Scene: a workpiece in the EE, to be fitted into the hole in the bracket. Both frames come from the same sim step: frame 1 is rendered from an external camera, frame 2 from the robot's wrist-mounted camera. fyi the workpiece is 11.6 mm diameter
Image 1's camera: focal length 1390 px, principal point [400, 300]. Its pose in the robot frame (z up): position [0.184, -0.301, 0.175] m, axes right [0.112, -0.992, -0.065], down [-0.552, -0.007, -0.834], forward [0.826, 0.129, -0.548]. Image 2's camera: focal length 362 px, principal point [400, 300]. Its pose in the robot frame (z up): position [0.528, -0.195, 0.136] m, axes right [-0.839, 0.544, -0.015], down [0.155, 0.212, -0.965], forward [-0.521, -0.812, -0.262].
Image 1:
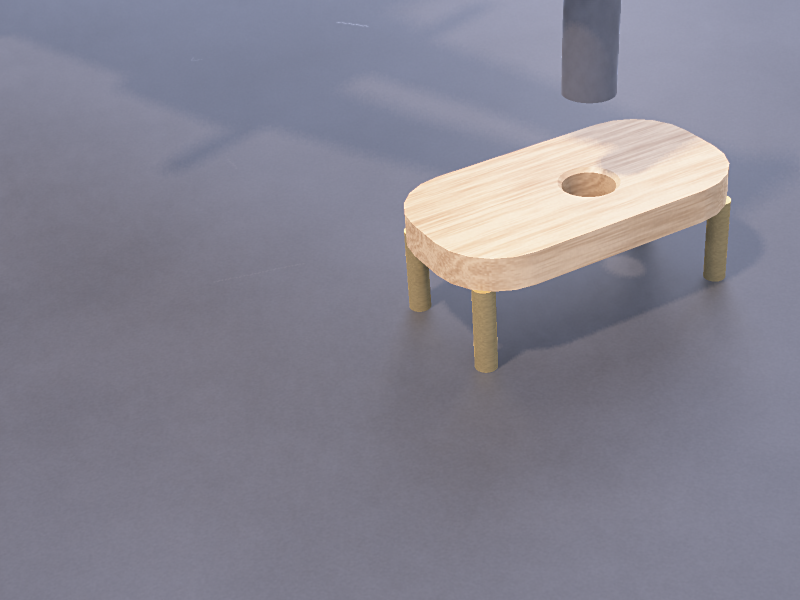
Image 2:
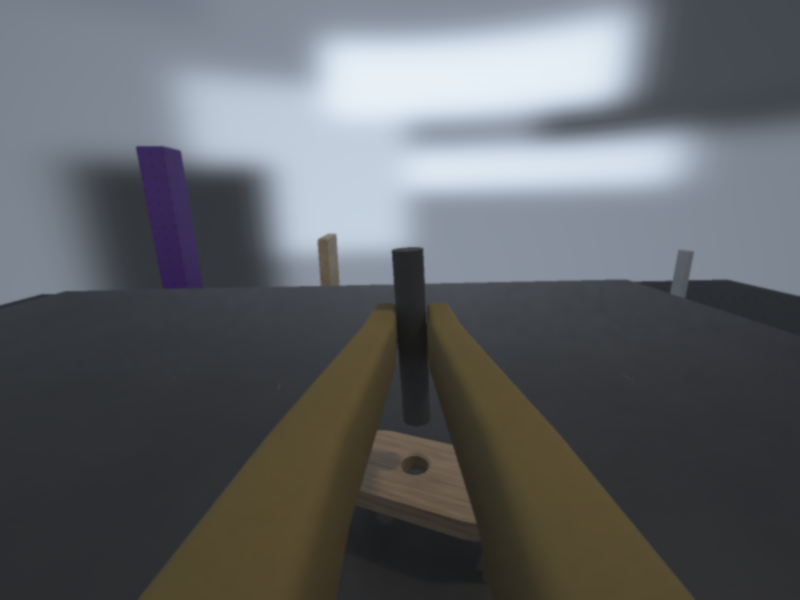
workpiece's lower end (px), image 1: [588, 92]
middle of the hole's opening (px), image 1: [588, 181]
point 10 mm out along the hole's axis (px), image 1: [589, 140]
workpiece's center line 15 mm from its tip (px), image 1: [591, 23]
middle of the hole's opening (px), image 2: [414, 463]
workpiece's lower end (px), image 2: [416, 418]
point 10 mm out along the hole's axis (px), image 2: [414, 443]
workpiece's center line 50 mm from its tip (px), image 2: [410, 301]
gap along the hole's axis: 22 mm
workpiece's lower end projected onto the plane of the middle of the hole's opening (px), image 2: [417, 462]
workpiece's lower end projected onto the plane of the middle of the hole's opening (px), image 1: [587, 184]
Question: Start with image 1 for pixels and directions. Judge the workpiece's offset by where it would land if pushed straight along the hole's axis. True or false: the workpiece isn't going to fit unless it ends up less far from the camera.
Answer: False
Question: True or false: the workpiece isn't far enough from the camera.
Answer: True
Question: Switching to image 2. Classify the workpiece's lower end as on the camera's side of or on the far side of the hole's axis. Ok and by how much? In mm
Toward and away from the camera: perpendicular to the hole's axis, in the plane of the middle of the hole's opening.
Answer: 0 mm
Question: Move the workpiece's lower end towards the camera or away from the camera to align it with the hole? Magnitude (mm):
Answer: 0 mm
